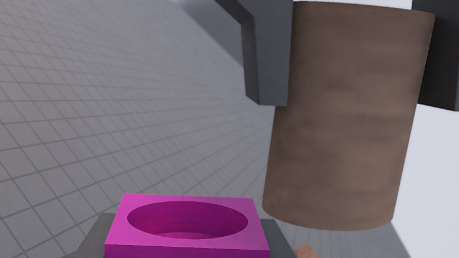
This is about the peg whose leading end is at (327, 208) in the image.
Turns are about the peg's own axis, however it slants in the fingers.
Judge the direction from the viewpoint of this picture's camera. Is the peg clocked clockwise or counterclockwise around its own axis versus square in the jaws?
counterclockwise
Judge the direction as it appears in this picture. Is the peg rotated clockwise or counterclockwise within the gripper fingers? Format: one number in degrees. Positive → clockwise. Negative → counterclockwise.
-16
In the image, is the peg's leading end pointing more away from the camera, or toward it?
away
